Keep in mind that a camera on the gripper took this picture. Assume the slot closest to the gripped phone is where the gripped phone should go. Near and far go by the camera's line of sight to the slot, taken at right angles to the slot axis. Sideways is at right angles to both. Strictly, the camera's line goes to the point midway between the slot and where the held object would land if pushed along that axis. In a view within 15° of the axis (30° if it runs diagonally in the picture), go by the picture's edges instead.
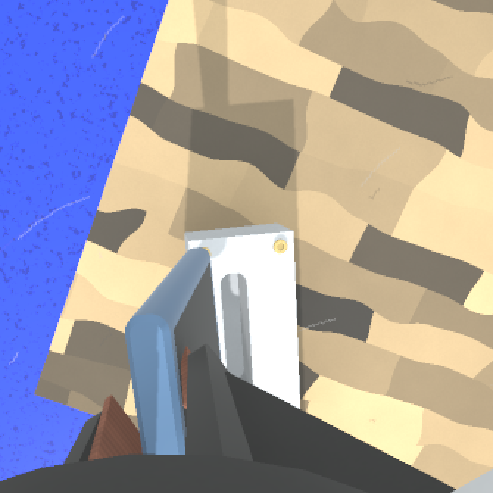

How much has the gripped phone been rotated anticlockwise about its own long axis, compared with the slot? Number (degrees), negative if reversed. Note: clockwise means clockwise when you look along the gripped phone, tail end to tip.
2
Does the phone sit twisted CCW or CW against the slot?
It sits twisted 2° CCW.
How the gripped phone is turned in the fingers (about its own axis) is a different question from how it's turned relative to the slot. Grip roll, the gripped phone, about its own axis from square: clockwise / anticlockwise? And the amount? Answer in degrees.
27° clockwise
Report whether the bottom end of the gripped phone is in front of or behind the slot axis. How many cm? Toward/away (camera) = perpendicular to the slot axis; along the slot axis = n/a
1.97 cm in front
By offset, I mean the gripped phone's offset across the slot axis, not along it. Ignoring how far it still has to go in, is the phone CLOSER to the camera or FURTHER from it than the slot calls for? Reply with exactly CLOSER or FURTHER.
CLOSER
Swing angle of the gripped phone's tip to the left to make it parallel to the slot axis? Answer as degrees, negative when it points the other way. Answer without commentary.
9
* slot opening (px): (237, 338)
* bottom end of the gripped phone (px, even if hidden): (204, 321)
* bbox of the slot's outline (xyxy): [221, 273, 253, 400]
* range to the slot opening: 24.5 cm
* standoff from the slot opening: 2.85 cm
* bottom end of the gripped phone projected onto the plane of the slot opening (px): (199, 304)
